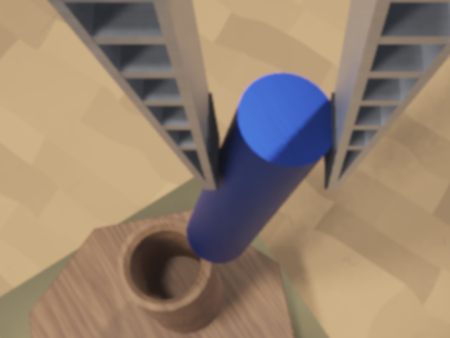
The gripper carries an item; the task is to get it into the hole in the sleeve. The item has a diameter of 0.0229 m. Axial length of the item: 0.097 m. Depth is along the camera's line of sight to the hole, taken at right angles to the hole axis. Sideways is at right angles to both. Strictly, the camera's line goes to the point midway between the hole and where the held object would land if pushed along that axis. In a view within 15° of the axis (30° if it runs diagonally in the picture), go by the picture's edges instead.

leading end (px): (218, 232)
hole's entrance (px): (164, 263)
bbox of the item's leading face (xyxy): [186, 202, 249, 263]
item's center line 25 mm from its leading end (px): (230, 212)
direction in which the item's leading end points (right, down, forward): [-0.23, 0.29, 0.93]
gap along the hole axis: 16.2 mm
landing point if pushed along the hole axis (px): (221, 243)

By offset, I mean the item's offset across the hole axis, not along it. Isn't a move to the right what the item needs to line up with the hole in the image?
No

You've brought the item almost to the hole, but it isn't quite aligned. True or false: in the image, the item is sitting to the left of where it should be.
False

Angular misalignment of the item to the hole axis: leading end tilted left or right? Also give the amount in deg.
12 degrees left

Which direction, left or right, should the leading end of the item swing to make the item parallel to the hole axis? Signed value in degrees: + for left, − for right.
-12

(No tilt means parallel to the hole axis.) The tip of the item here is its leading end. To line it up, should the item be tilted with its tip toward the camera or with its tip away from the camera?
Tilt it 6° with its tip toward the camera.

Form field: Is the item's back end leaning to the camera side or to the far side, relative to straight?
The back end leans 6° to the camera side.
